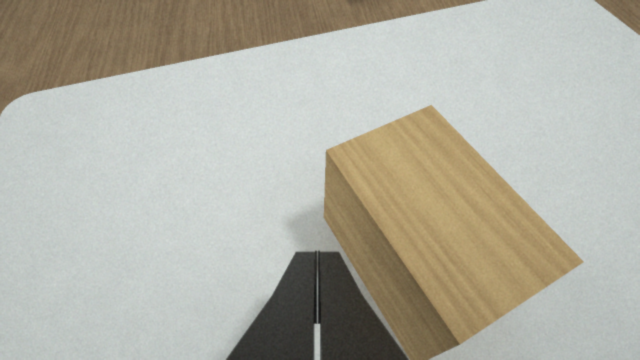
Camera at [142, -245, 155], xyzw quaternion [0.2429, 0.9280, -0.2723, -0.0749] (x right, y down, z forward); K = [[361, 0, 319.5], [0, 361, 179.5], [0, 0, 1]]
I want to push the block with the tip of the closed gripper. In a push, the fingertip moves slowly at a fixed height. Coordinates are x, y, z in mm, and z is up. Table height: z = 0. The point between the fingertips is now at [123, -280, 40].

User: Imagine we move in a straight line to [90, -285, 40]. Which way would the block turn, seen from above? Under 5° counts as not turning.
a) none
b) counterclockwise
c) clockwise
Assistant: c
